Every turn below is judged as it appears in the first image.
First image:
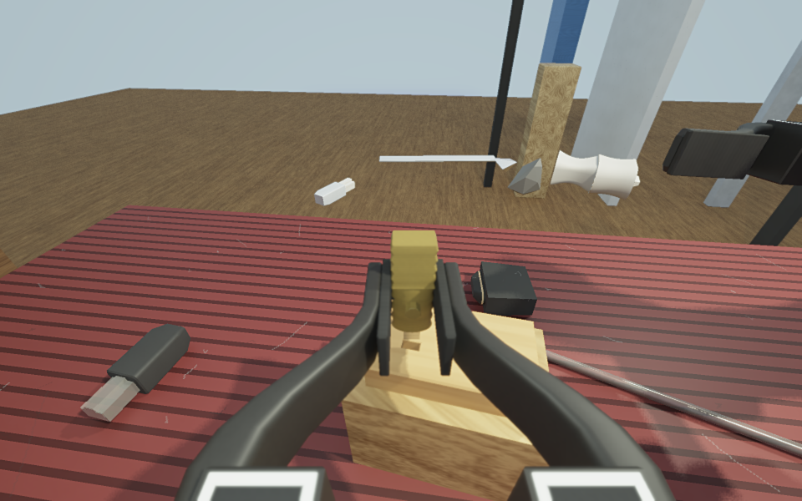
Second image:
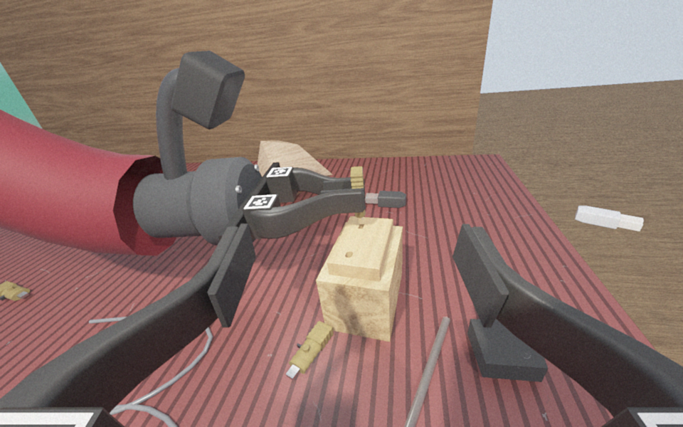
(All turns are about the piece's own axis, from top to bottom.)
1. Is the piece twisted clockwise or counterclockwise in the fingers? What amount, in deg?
0.0 deg

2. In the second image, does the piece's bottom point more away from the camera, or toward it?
Away
